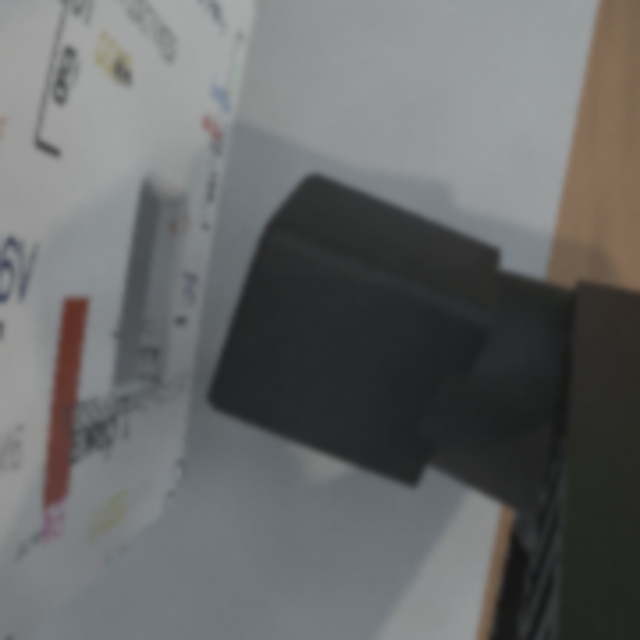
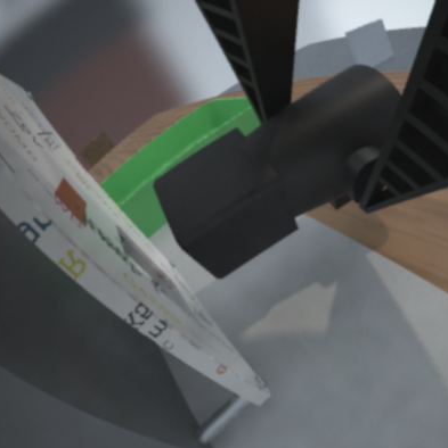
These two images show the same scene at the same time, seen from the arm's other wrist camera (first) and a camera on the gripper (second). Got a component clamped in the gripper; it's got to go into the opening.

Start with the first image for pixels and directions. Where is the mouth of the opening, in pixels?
(152, 291)
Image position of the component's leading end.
(256, 282)
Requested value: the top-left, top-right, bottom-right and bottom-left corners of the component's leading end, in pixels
(308, 170), (252, 326), (202, 407), (263, 225)
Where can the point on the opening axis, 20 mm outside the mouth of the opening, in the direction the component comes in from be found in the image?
(306, 314)
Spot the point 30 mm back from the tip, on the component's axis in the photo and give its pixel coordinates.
(478, 371)
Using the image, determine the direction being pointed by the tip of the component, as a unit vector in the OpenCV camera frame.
[-0.91, -0.37, -0.19]
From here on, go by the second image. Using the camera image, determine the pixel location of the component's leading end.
(185, 233)
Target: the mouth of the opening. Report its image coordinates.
(153, 271)
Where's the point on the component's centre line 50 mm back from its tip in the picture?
(334, 140)
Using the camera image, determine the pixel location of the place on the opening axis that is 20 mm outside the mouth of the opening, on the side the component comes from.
(208, 221)
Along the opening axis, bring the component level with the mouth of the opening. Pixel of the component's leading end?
(150, 265)
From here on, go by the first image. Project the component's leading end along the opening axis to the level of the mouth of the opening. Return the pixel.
(155, 267)
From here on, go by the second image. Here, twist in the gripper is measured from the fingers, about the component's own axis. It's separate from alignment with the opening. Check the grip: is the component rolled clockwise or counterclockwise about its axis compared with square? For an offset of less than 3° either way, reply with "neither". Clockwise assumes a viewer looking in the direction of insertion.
Clockwise
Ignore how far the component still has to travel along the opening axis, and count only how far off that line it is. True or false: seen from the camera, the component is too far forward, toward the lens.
False
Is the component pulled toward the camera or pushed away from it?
pushed
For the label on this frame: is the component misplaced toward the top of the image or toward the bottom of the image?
Top
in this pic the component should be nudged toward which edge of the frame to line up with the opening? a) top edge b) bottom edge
b
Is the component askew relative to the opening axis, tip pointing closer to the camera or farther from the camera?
Farther
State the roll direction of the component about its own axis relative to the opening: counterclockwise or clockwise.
Counterclockwise
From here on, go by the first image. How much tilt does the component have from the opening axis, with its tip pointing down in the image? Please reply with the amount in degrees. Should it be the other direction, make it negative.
-14
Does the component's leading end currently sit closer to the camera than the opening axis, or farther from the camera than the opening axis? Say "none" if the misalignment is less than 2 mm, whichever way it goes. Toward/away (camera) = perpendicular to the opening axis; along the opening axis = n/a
none
